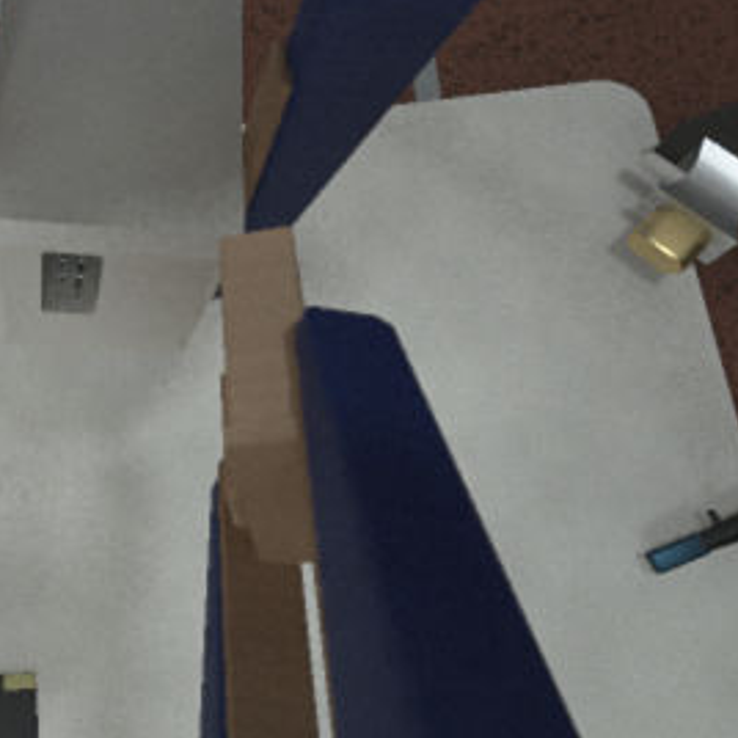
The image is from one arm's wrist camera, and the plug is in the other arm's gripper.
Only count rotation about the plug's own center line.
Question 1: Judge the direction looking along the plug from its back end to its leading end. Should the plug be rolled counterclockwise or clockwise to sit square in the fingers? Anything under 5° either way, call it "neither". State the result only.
clockwise
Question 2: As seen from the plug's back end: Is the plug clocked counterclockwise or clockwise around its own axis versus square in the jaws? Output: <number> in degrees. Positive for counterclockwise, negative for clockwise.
25.7
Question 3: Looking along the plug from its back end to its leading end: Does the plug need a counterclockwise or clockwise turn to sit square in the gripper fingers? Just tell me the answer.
clockwise
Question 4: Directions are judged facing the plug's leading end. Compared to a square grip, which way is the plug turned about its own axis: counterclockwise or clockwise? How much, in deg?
clockwise, 25.7°
